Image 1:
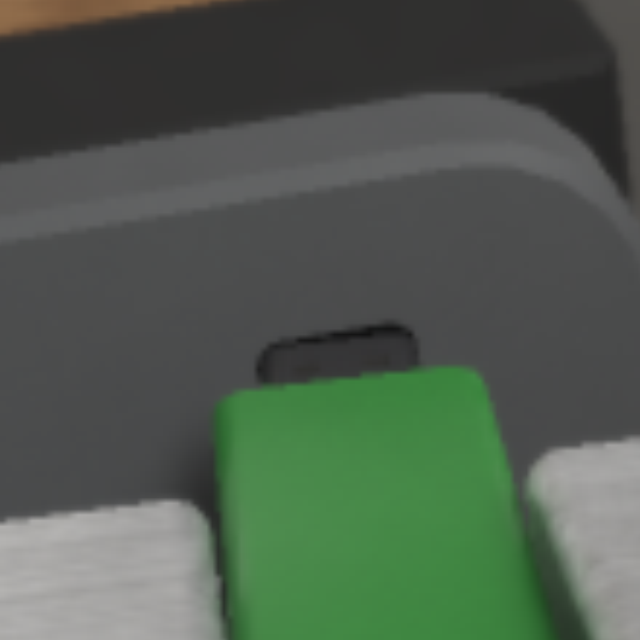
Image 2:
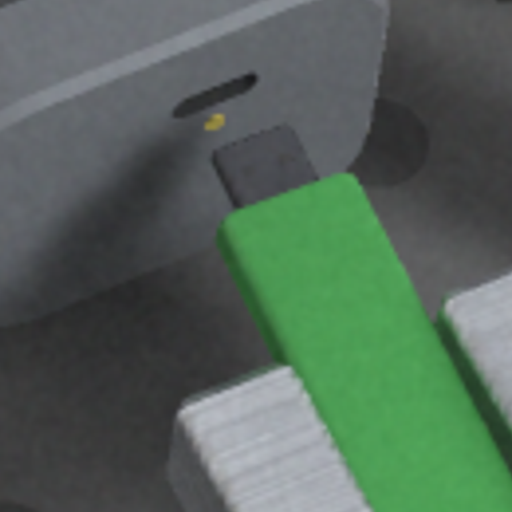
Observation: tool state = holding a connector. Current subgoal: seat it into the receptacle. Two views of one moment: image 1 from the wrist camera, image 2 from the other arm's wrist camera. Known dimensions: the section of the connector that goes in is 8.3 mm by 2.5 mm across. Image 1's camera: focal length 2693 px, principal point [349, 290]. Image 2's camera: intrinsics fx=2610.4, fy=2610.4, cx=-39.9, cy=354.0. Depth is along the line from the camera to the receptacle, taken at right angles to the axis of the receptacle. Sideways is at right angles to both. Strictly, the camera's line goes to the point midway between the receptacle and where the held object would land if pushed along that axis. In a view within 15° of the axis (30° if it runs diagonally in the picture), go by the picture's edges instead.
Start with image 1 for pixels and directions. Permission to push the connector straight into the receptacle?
Not yet. Swing the connector's rear end 2° right and 4° towards the camera, pivoting on its tip. Turn it 3° counterclockwise, as seen from its rear end. Shift the connector 3 mm away from the camera. Then guide it straight in.
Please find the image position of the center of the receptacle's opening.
[337, 359]
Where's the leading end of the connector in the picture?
[339, 359]
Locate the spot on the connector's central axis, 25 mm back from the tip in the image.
[384, 605]
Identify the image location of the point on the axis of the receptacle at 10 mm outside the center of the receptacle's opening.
[356, 429]
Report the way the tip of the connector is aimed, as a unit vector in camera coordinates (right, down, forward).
[-0.08, -0.41, 0.91]
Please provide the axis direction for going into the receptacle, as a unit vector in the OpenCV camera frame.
[-0.11, -0.34, 0.93]
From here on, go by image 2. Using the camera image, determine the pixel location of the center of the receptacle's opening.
[215, 95]
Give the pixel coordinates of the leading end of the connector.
[250, 141]
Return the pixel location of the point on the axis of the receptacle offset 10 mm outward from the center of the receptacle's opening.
[263, 179]
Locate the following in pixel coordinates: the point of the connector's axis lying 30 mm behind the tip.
[393, 422]
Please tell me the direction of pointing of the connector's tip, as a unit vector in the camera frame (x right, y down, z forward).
[-0.38, -0.85, 0.37]
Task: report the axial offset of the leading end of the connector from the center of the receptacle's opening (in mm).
7 mm
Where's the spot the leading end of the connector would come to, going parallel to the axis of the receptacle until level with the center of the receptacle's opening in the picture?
[214, 79]
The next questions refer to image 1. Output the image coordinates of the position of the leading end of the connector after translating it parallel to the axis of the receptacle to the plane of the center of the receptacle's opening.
[325, 310]
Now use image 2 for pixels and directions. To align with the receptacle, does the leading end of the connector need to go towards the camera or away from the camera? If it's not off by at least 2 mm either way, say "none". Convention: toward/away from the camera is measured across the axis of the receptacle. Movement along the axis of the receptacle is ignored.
away
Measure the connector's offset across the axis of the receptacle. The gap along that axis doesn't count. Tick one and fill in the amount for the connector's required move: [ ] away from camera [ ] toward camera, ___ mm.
Away from camera, 3 mm
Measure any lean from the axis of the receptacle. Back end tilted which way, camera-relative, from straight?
Away from the camera.
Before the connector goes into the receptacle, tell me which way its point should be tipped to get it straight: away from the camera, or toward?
Away
